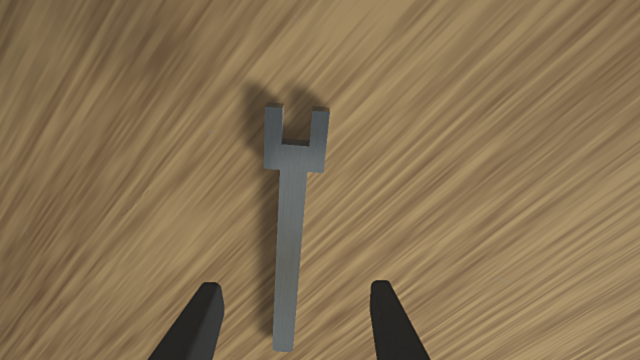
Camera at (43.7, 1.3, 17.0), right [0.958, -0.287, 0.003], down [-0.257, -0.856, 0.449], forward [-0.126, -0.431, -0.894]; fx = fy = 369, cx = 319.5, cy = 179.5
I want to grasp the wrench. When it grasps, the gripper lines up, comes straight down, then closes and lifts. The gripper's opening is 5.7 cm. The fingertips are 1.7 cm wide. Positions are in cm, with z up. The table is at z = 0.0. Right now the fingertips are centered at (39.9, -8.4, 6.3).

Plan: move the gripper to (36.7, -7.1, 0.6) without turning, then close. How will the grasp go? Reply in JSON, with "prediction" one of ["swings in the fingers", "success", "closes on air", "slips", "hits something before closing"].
{"prediction": "hits something before closing"}

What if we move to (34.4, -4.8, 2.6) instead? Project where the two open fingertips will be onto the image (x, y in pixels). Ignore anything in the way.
(97, 206) and (223, 204)

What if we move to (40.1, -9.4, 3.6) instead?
(248, 269) and (371, 267)
